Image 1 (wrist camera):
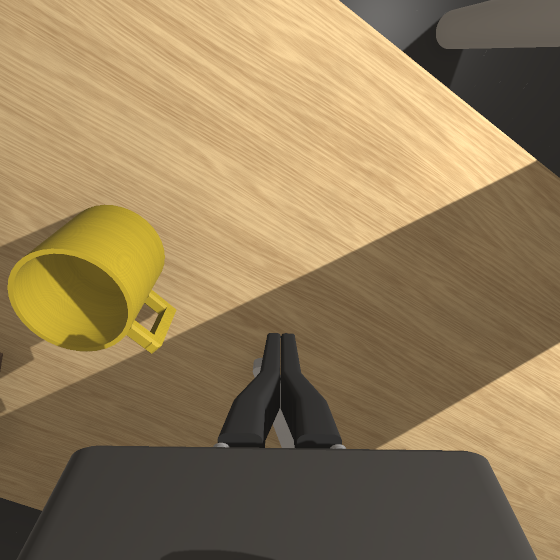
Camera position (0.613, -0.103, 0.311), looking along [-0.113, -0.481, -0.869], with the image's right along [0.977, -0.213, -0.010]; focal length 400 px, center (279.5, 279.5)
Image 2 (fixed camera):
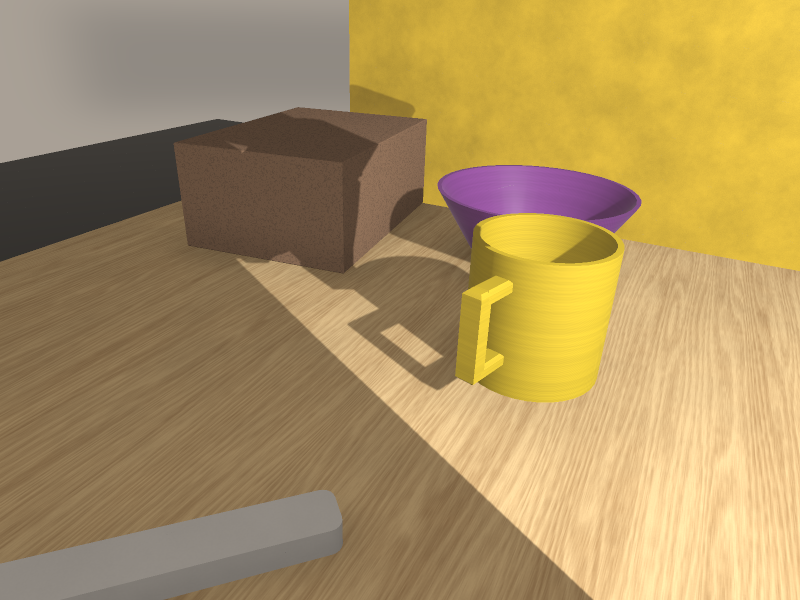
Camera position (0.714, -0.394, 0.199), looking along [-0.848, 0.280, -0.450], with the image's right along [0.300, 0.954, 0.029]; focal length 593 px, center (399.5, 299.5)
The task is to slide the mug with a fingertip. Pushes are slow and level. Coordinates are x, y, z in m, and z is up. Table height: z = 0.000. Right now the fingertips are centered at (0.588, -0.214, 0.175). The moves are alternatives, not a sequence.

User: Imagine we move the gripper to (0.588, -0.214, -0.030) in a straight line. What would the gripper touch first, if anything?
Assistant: The table

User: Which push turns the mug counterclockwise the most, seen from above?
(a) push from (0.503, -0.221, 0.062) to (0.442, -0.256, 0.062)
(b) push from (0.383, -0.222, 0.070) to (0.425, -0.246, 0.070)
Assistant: (b)
